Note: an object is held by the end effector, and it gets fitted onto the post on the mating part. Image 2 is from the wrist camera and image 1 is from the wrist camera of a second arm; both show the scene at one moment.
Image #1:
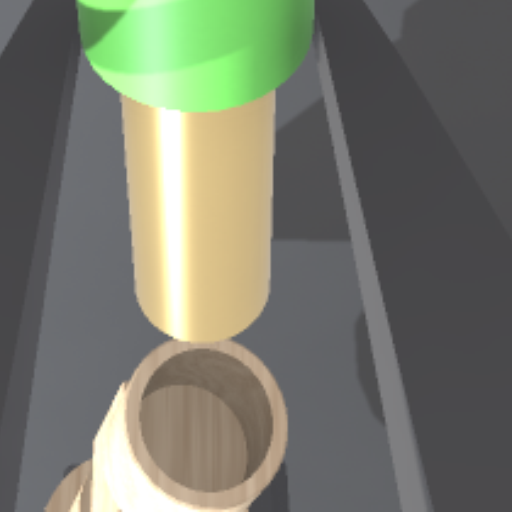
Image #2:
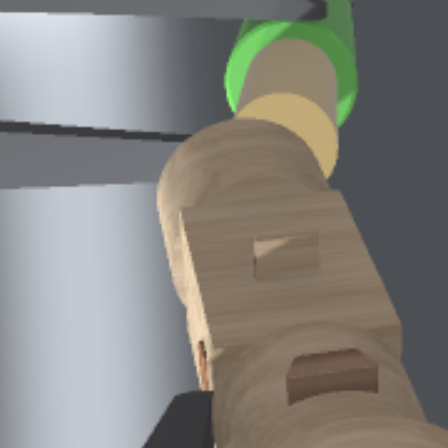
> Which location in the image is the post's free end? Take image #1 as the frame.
x=202, y=280
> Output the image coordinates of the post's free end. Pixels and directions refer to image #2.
x=282, y=147
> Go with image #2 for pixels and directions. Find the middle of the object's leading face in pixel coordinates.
x=240, y=192
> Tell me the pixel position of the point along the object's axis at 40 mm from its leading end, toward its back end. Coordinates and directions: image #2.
x=309, y=401
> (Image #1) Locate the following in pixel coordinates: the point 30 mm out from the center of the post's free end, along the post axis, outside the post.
x=205, y=426
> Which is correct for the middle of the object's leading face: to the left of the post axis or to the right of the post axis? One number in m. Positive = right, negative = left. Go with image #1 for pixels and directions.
+0.0001
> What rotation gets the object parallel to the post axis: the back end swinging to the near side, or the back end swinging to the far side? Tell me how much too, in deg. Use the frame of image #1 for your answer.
Near side, 12°
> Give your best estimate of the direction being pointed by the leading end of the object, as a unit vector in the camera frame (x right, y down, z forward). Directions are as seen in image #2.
[-0.24, -0.46, 0.85]
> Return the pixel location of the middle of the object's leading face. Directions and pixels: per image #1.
x=206, y=418
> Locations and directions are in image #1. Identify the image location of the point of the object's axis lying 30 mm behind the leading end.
x=159, y=489
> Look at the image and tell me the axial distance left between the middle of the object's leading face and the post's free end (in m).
0.0205 m
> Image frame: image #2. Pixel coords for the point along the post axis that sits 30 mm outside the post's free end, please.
x=272, y=217
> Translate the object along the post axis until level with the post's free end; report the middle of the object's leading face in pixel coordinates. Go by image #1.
x=204, y=315
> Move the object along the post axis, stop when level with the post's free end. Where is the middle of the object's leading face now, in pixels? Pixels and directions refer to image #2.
x=251, y=147
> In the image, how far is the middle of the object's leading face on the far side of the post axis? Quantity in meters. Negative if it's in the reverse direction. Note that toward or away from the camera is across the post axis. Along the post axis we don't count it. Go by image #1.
-0.0040
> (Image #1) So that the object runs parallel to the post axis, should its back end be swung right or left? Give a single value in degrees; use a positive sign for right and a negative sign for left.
+12
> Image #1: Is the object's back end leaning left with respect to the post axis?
Yes
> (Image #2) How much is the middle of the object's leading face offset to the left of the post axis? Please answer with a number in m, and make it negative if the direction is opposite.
+0.0040
